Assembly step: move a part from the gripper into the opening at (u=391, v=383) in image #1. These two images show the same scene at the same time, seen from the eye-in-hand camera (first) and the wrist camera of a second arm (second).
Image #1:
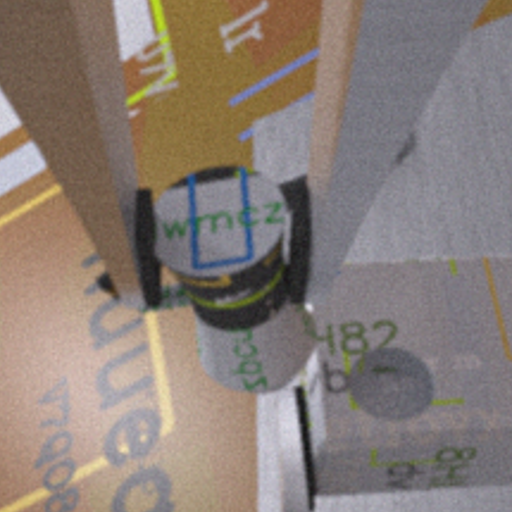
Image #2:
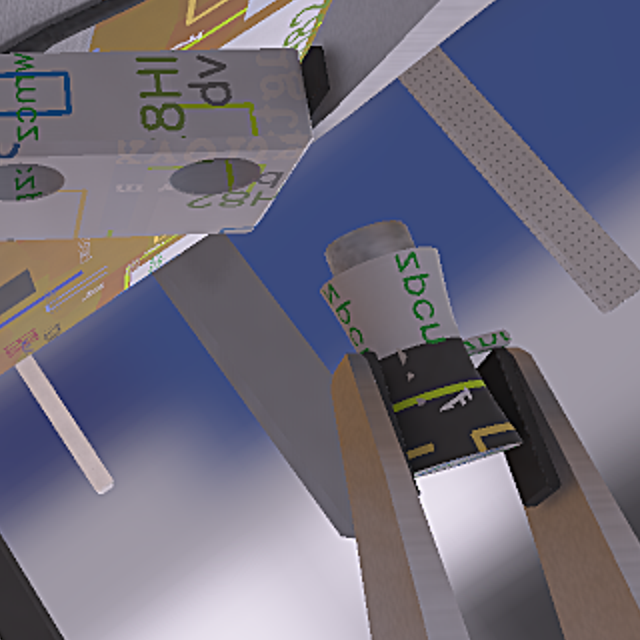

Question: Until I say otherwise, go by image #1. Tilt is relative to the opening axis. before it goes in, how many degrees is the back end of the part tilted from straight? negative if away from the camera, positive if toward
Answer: +4.0°

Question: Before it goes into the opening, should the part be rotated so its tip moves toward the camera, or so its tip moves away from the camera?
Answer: It should be rotated so its tip moves toward the camera.

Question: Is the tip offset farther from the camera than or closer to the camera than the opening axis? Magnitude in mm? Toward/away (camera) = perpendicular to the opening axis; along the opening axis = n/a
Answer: closer, 6 mm

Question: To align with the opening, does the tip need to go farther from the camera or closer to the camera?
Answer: farther

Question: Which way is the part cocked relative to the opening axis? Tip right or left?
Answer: right

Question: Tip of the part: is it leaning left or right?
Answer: Right.
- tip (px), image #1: (263, 359)
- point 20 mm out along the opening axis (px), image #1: (405, 309)
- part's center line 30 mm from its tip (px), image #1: (223, 239)
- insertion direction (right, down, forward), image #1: [-0.05, 0.60, 0.80]
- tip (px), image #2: (364, 238)
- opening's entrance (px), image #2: (214, 177)
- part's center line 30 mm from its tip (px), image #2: (444, 431)
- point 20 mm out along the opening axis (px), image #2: (231, 299)
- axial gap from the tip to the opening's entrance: 12 mm
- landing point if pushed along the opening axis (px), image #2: (350, 167)
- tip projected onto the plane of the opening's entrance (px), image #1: (262, 401)

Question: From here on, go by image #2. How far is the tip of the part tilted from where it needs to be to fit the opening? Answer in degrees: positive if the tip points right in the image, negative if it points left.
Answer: -11.1°

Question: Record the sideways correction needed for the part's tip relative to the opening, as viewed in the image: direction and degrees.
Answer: Right, 11.1°
